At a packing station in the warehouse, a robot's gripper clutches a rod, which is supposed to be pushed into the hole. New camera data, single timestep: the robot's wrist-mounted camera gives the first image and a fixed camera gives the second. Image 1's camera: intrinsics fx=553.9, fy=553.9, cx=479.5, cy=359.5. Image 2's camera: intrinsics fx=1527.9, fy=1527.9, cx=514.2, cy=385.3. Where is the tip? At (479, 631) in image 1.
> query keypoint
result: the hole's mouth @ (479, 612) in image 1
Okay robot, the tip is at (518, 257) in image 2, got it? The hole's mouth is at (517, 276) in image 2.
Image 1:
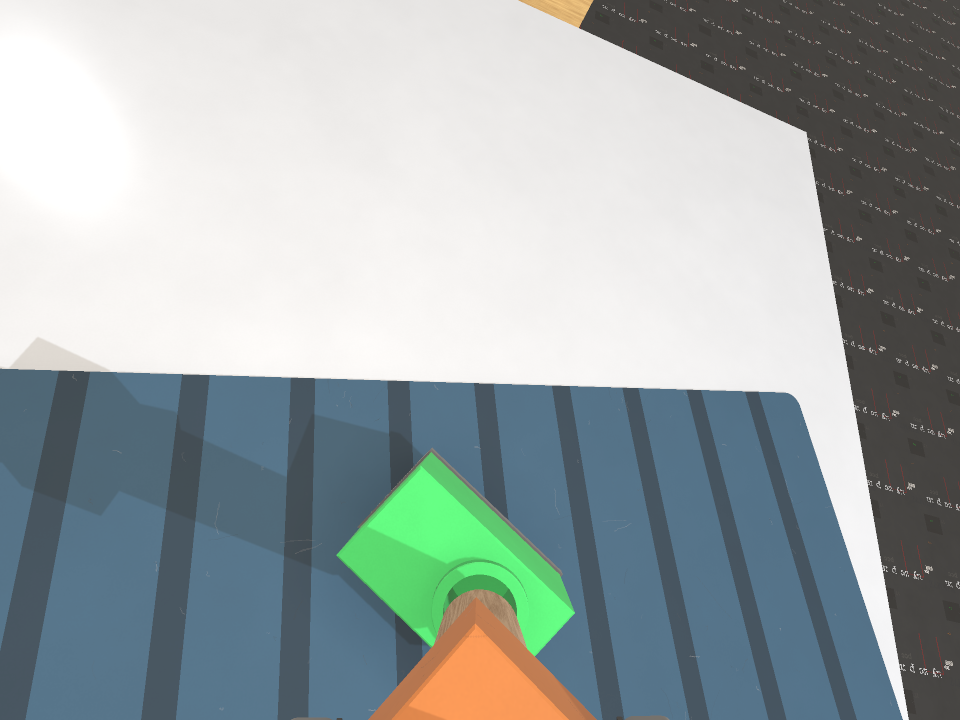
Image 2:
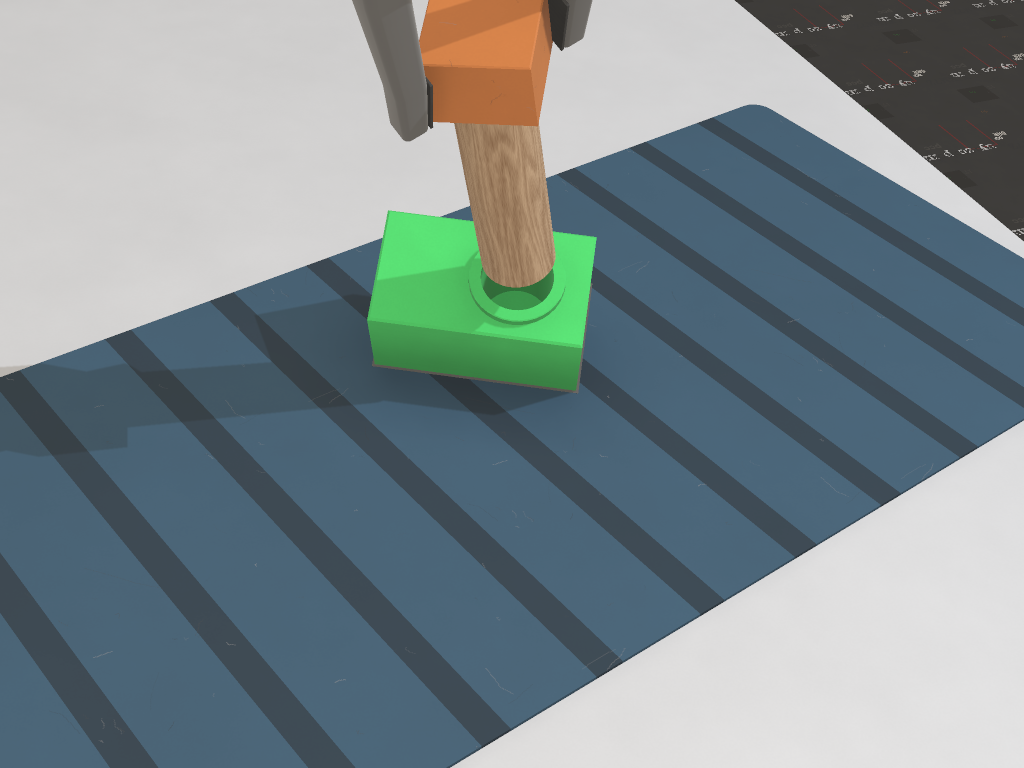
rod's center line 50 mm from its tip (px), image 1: (479, 671)
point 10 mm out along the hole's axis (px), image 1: (479, 622)
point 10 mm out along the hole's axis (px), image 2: (517, 265)
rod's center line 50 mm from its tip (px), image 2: (505, 175)
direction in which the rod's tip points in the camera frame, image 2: [0.10, 0.53, 0.84]
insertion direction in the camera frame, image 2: [-0.02, 0.38, 0.93]
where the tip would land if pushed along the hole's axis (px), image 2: (517, 277)
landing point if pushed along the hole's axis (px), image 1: (480, 612)
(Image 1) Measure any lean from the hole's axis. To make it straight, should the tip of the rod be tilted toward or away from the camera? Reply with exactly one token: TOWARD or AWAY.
TOWARD
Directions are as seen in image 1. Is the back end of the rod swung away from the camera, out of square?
No
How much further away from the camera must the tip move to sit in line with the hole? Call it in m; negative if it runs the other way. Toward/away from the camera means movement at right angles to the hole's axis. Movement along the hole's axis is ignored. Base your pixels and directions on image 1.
-0.0001
